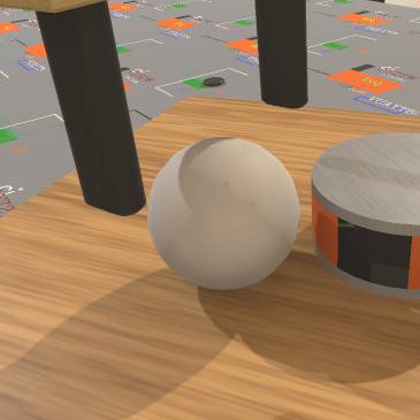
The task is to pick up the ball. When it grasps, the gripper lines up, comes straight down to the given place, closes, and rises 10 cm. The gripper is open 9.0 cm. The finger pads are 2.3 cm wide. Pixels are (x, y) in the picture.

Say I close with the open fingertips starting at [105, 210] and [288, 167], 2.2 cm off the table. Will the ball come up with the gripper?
No.
